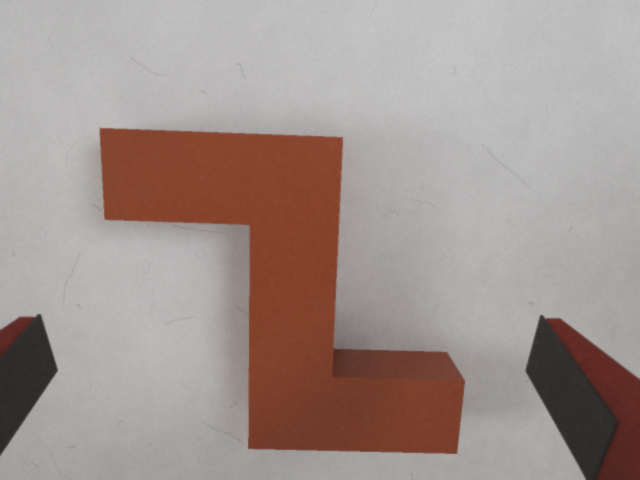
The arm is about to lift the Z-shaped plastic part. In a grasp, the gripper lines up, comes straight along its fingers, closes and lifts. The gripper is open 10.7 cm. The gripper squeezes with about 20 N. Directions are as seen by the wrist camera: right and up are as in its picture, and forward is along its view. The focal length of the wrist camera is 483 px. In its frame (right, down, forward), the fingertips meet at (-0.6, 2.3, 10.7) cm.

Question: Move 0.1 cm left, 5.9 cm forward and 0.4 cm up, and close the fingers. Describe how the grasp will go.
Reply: It's held firmly, and lifts cleanly.

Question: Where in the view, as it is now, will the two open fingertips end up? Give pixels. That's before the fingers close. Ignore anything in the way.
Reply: (143, 294) and (453, 295)

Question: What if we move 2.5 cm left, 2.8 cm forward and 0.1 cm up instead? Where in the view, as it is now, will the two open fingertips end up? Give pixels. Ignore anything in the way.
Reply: (16, 318) and (399, 319)

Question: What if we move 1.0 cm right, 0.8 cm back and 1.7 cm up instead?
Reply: (75, 266) and (597, 269)

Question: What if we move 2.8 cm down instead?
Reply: (50, 470) and (532, 468)
